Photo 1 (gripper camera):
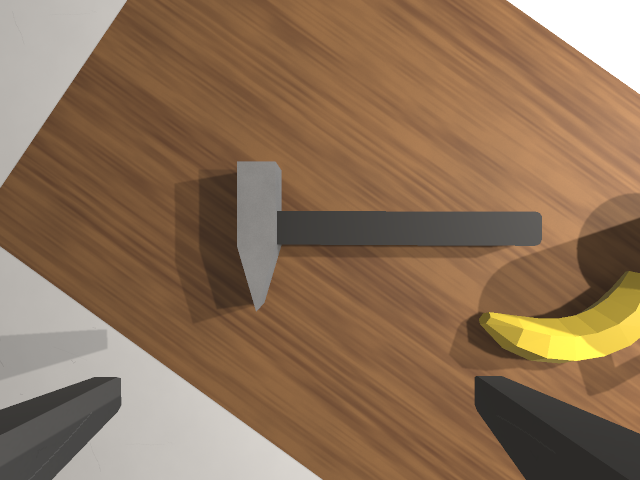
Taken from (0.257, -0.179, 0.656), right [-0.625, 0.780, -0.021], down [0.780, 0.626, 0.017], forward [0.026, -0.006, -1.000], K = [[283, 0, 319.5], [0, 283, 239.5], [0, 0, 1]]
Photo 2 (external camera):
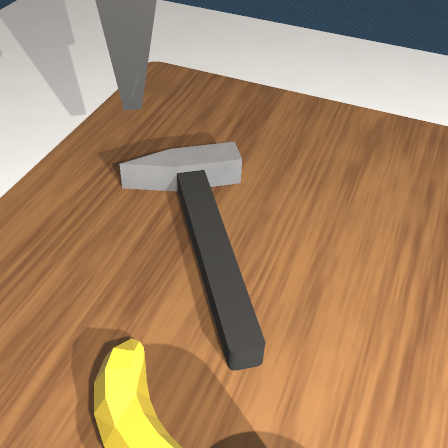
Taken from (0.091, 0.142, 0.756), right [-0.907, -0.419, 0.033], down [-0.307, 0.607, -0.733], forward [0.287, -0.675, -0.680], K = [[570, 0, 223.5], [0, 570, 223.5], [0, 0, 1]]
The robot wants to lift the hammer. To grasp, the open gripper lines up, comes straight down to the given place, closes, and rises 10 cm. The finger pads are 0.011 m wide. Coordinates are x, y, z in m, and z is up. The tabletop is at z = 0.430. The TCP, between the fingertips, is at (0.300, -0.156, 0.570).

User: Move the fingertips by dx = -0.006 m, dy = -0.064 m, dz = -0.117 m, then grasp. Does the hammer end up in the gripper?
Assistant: Yes.

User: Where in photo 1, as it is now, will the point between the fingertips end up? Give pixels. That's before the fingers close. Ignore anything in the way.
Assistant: (249, 239)

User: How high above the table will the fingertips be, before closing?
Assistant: 0.023 m

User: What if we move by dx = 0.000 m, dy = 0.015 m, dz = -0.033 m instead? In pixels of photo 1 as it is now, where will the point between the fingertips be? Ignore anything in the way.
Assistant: (330, 369)

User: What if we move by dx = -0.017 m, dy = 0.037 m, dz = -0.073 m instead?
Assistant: (379, 338)

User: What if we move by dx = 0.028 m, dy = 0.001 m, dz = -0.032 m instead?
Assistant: (263, 402)
